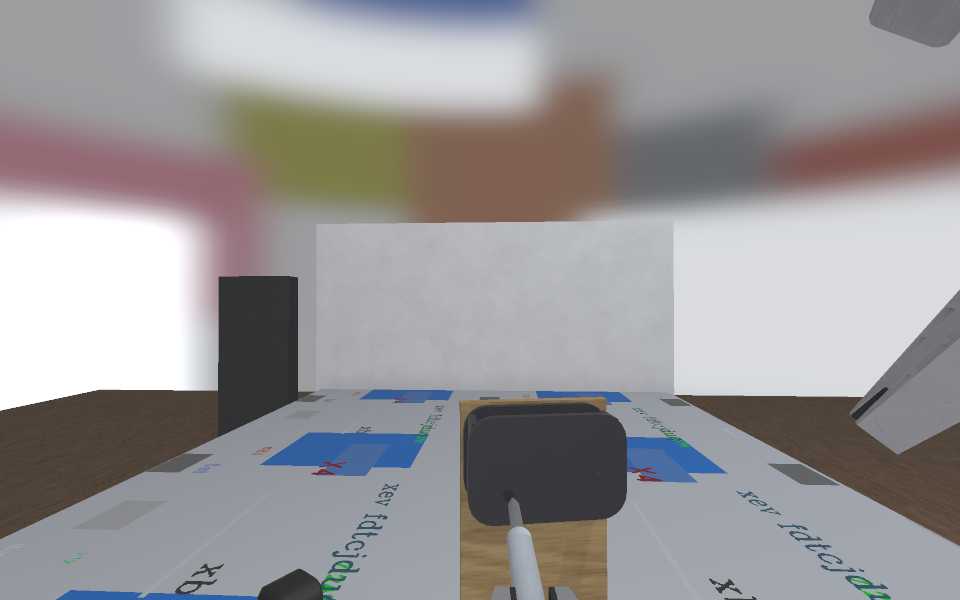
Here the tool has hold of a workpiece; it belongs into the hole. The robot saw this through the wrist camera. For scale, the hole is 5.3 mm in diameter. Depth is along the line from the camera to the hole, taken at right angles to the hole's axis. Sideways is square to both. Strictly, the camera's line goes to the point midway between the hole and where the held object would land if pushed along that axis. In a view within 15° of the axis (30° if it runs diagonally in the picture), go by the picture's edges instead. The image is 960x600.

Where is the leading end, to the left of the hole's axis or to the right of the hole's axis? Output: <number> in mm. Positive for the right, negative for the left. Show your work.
Leading end at [512, 498], hole at [508, 495]
Gap along the axis ≈ 3.2 mm
Pushed straight in, it lands at [510, 494]
Its miss has a component of 2.9 px to the right
Scale that way ≈ 2.31 px/mm
Offset = 2.9 / 2.31 = 1.3 mm
Final answer: 1.3
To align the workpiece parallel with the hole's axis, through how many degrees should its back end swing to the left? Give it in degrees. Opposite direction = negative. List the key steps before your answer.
Leading end at [512, 498]
50 mm back along its center line: [524, 569]
If it were straight, that would be at [543, 567]
The difference has a component of 18.5 px to the left
At about 3.2 px/mm, that's 18.5 / 3.2 = 5.8 mm
Its back end leans asin(5.8 / 50) = 7° that way, so its leading end points to the right
Final answer: -7
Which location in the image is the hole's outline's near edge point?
[505, 490]
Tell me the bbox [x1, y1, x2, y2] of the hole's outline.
[502, 489, 514, 501]
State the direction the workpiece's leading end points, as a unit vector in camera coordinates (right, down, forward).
[0.00, 0.00, 1.00]
